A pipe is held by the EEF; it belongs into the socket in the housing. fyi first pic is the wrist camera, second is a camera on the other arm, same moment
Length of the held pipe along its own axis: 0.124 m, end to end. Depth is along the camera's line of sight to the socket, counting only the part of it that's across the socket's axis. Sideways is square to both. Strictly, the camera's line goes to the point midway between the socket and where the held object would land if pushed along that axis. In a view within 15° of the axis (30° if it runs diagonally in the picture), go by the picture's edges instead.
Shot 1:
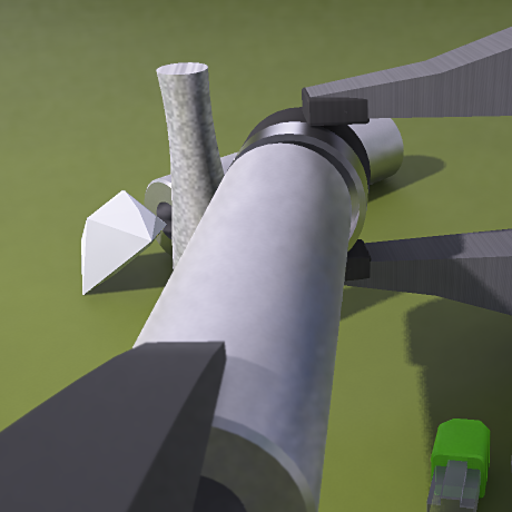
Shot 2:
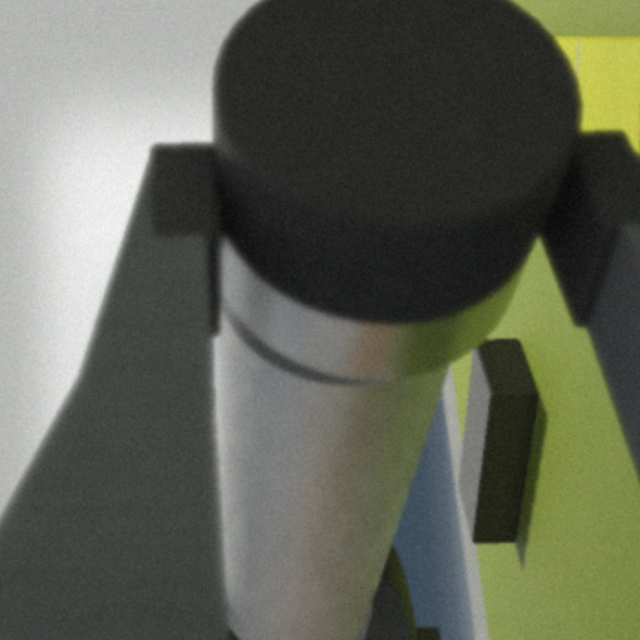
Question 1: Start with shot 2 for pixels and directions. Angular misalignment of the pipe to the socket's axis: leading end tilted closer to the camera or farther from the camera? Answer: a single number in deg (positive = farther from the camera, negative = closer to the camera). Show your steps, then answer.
Leading end at (341, 273)
50 mm back along its center line: (316, 441)
If it were straight, that would be at (312, 436)
The difference has a component of 4.0 px closer to the camera
At about 5.3 px/mm, that's 4.0 / 5.3 = 0.8 mm
Its back end leans asin(0.8 / 50) = 1° that way, so its leading end points farther from the camera
=> +1
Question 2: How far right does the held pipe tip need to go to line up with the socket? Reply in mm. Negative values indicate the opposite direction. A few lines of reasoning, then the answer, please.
Leading end at (341, 273), socket at (362, 246)
Gap along the axis ≈ 8.0 mm
Pushed straight in, it lands at (347, 239)
Its miss has a component of 16.6 px left
Scale that way ≈ 7.92 px/mm
Offset = 16.6 / 7.92 = 2.1 mm
=> +2.1
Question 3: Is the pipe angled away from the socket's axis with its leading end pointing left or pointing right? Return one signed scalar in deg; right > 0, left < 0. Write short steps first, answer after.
Leading end at (341, 273)
50 mm back along its center line: (316, 441)
If it were straight, that would be at (312, 436)
The difference has a component of 4.3 px right
At about 5.91 px/mm, that's 4.3 / 5.91 = 0.7 mm
Its back end leans asin(0.7 / 50) = 1° that way, so its leading end points left
=> -1
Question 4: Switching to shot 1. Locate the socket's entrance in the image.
(293, 205)
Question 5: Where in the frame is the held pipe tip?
(285, 208)
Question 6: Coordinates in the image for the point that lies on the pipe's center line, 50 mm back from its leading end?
(259, 291)
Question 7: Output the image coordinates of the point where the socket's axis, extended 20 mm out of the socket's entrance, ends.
(284, 232)
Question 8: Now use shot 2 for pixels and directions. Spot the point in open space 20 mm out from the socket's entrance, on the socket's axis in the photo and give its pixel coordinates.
(346, 327)
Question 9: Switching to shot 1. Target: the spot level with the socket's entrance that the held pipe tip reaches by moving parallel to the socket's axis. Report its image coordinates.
(288, 198)
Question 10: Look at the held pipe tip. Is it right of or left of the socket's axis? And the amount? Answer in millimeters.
Left, 1.8 mm
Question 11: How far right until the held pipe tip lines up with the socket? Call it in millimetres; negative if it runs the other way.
+1.8
